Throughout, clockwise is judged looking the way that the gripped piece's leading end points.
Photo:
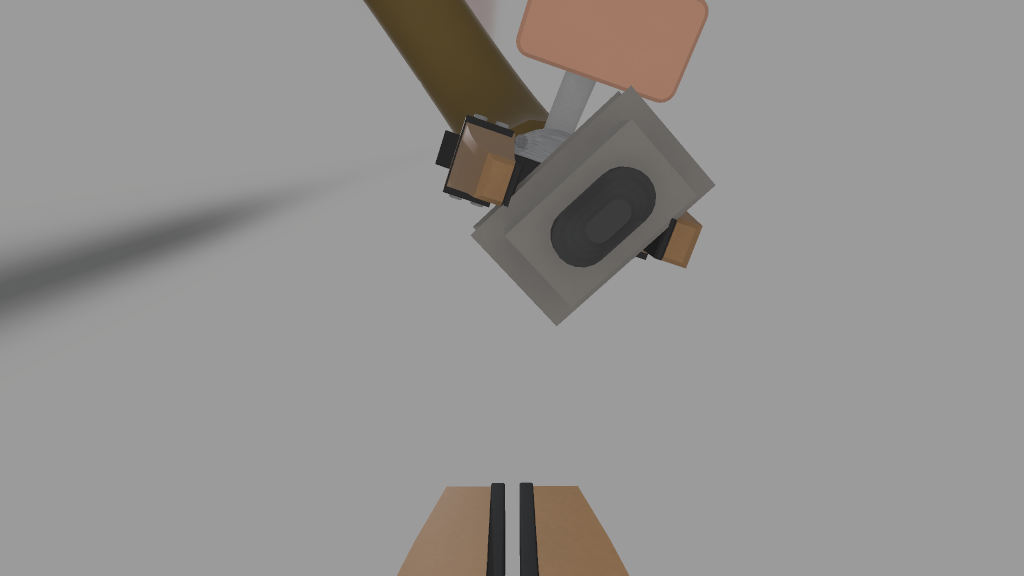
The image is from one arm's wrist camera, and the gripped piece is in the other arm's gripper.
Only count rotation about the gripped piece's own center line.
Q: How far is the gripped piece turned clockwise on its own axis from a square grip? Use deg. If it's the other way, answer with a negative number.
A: -29
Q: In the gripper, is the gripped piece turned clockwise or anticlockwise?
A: Anticlockwise
